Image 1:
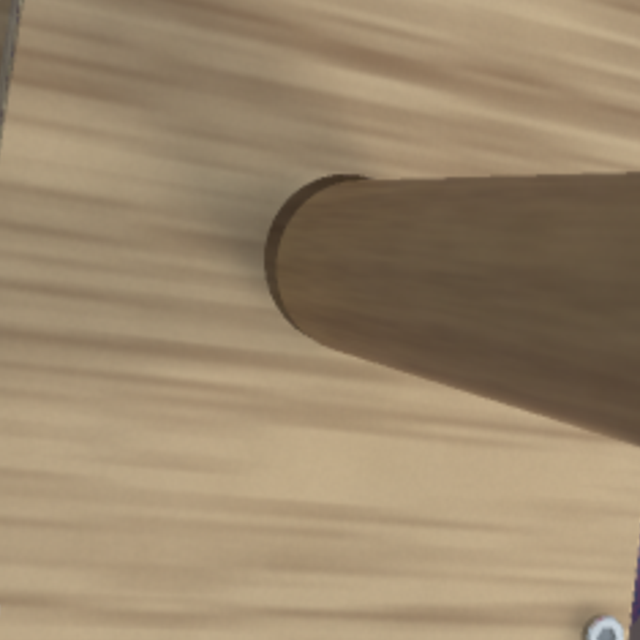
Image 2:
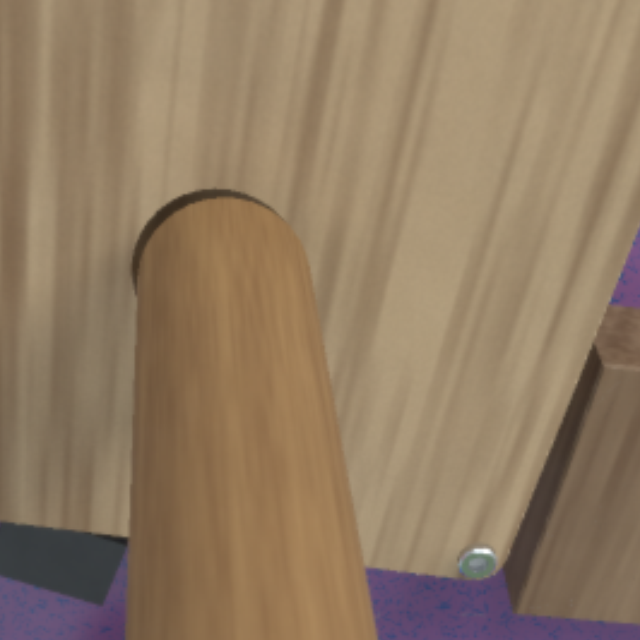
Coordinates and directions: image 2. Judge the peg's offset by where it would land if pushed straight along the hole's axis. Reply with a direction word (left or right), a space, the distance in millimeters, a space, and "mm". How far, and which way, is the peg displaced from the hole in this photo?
right 0.9 mm

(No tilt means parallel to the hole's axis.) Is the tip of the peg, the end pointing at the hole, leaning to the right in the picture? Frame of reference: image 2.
No
